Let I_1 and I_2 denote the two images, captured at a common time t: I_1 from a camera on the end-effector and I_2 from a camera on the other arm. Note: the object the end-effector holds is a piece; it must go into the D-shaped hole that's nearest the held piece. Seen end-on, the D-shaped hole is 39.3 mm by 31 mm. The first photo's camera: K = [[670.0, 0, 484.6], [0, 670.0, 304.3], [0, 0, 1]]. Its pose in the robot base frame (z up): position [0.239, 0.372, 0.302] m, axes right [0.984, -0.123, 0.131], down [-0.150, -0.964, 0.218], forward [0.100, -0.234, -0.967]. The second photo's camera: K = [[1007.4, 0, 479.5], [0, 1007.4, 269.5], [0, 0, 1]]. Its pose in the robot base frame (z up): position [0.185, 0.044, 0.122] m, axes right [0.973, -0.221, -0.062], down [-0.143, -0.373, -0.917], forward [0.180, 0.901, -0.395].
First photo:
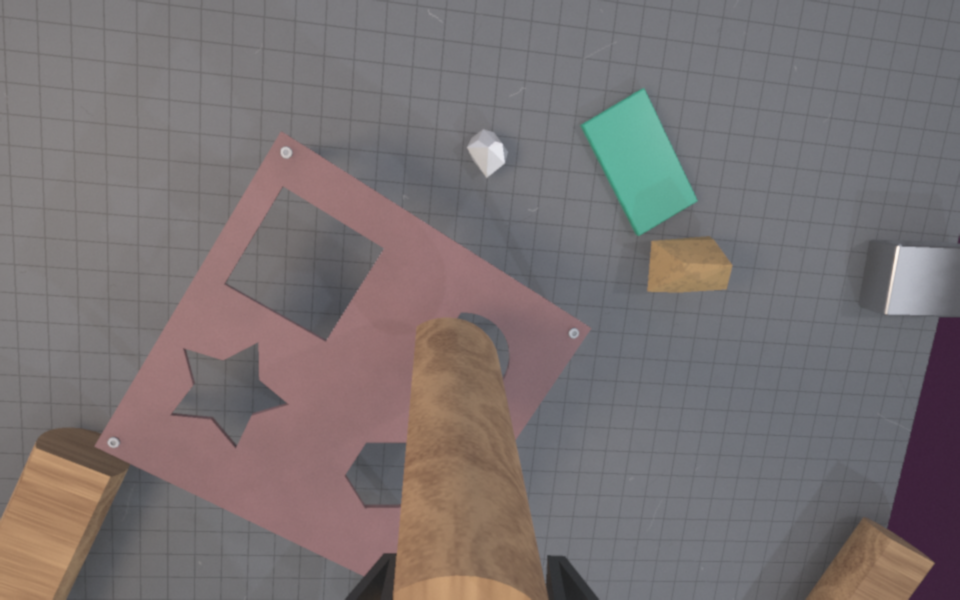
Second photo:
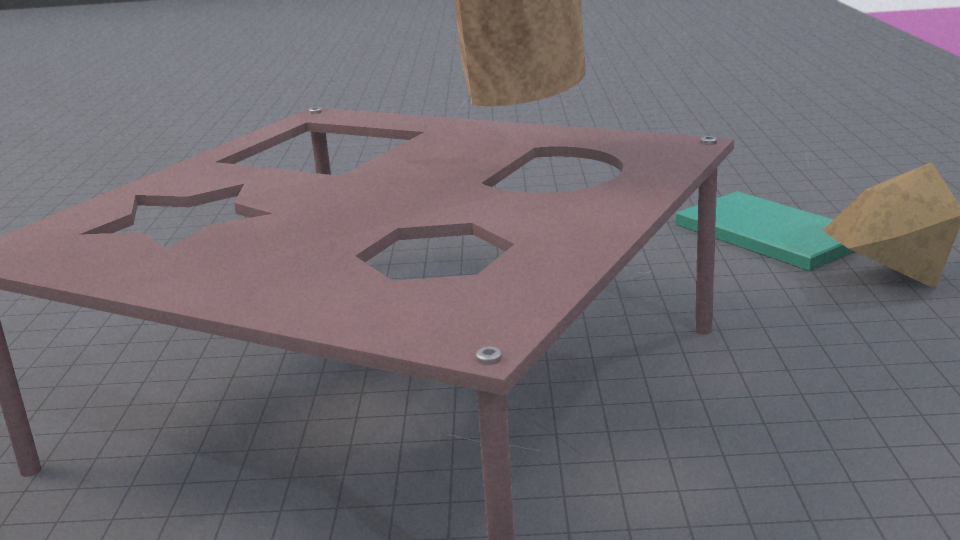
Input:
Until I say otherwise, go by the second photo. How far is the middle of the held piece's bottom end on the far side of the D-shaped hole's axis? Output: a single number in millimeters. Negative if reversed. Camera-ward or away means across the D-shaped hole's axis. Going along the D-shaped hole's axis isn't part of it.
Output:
4
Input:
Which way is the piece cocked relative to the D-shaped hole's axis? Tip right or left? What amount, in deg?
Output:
3° right
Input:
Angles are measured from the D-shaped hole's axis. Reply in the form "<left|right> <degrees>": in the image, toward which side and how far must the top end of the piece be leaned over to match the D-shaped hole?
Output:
right 3
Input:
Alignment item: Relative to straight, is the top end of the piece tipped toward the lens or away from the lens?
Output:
The top end is tipped 7° toward the lens.
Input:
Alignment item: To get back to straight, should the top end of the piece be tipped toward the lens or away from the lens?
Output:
The top end should be tipped 7° away from the lens.
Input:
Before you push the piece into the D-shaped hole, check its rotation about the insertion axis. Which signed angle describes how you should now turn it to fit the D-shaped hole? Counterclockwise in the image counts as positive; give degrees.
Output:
-32°
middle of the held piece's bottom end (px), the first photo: [446, 366]
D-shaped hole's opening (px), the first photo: [462, 359]
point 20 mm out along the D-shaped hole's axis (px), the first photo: [467, 374]
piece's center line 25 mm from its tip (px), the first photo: [447, 397]
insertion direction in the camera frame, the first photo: [-0.13, -0.22, 0.97]
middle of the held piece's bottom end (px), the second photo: [509, 77]
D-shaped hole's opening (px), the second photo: [547, 168]
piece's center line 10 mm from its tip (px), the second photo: [505, 39]
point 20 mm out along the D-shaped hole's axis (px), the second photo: [544, 92]
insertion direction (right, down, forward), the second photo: [0.06, 0.92, 0.39]
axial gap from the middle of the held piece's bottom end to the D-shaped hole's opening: 24 mm
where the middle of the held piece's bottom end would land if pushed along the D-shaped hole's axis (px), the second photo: [514, 165]
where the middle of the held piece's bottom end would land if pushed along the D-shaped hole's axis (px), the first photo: [442, 348]
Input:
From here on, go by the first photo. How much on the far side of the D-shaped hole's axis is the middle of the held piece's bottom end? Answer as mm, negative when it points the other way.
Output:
-7
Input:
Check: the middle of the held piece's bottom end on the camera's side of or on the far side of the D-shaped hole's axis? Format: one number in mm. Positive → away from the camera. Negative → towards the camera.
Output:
-7
